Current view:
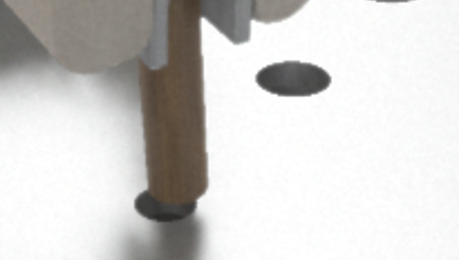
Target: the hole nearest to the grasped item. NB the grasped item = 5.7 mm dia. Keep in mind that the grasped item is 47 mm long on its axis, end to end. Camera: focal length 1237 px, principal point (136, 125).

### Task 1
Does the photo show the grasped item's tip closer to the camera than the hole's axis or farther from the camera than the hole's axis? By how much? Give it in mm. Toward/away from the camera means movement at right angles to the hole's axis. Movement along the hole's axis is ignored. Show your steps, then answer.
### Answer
Tip at (178, 184), hole at (165, 203)
Gap along the axis ≈ 2.4 mm
Pushed straight in, it lands at (178, 206)
Its miss has a component of 3.2 px closer to the camera
Scale that way ≈ 6.04 px/mm
Offset = 3.2 / 6.04 = 0.5 mm
=> 0.5 mm closer

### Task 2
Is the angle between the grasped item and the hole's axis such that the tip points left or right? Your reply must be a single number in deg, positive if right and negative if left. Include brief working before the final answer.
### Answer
Tip at (178, 184)
10 mm back along its center line: (172, 96)
If it were straight, that would be at (176, 91)
The difference has a component of 3.7 px left
At about 11.24 px/mm, that's 3.7 / 11.24 = 0.3 mm
Its rear end leans asin(0.3 / 10) = 2° that way, so its tip points right
=> +2
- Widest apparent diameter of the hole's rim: 64 px
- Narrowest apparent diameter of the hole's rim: 36 px
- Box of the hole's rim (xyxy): [134, 185, 197, 221]
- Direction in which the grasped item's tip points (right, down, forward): [0.07, 0.81, 0.59]
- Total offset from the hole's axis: 1.3 mm
